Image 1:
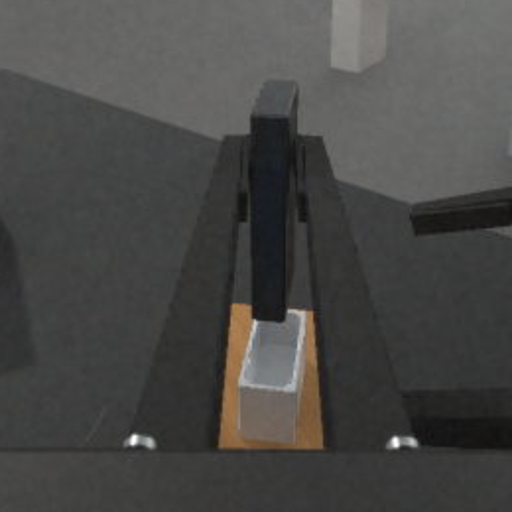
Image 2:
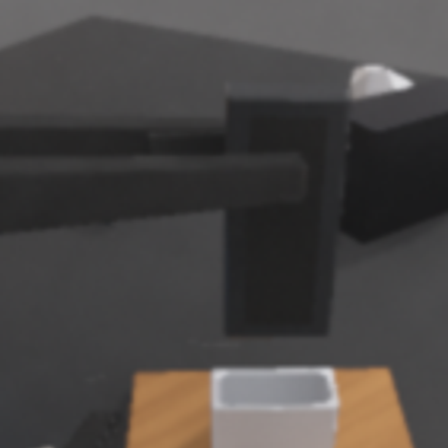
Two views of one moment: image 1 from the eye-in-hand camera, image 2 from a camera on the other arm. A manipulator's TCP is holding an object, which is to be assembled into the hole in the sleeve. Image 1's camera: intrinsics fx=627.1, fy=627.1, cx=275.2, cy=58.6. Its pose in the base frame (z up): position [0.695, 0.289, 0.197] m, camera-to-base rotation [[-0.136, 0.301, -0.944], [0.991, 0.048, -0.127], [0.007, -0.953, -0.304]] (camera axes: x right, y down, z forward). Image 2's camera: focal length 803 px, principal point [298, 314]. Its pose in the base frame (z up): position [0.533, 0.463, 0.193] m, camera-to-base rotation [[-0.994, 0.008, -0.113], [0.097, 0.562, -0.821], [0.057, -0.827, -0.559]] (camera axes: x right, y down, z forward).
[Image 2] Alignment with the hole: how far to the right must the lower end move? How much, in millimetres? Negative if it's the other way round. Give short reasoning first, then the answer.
Lower end at [276, 328], hole at [273, 387]
Gap along the axis ≈ 23.1 mm
Pushed straight in, it lands at [273, 387]
Its miss has a component of 0.6 px to the left
Scale that way ≈ 3.13 px/mm
Offset = 0.6 / 3.13 = 0.2 mm
So: 0.2

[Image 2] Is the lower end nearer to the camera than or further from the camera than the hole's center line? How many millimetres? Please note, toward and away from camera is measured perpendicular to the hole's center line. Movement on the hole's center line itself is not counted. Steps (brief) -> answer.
Image 2: lower end at [276, 328], hole at [273, 387]
Image 1: lower end at [274, 292], hole at [274, 345]
Let g be the gap along the axis, d the offset away from image 2's camera, and s the offset to the right in image 2
s ≈ -0.2 mm
In image 2 it looks 18.1 mm out along the axis: 0.77 g + 0.63 d = 18.1
In image 1 it looks -0.4 mm across the axis (right is positive): -0.97 d + 0.23 s = -0.4
Solving: g = 23.2 mm, d = 0.4 mm
So: 0.4 mm further

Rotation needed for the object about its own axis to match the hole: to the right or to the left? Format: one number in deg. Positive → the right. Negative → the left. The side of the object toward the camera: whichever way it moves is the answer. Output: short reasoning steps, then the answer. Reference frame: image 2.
Across its lower end, its midline runs from [227, 328] to [324, 327]
Matched to the hole, that would run from [227, 328] to [324, 327]
So it's rolled about 0°
So: 0

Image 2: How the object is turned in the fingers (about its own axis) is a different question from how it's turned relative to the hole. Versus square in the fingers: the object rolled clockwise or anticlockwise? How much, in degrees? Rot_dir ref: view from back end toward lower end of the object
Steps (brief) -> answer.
Across its lower end, its midline runs from [227, 328] to [324, 327]
Square in the fingers, that would run from [227, 332] to [323, 323]
So it's rolled about 8° clockwise
So: 8 degrees clockwise

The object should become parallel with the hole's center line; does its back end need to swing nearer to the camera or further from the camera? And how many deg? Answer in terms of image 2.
0 degrees
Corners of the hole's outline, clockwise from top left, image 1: [260, 309], [301, 313], [291, 387], [243, 382]
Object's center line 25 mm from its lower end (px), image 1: [274, 230]
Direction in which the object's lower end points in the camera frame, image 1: [-0.01, 0.95, 0.30]
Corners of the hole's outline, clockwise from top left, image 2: [216, 373], [326, 371], [332, 403], [217, 405]
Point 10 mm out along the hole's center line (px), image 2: [275, 363]
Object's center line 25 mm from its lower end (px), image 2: [279, 256]
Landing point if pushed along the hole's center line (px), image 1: [273, 345]

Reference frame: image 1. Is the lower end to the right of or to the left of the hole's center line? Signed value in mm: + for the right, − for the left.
-0.4
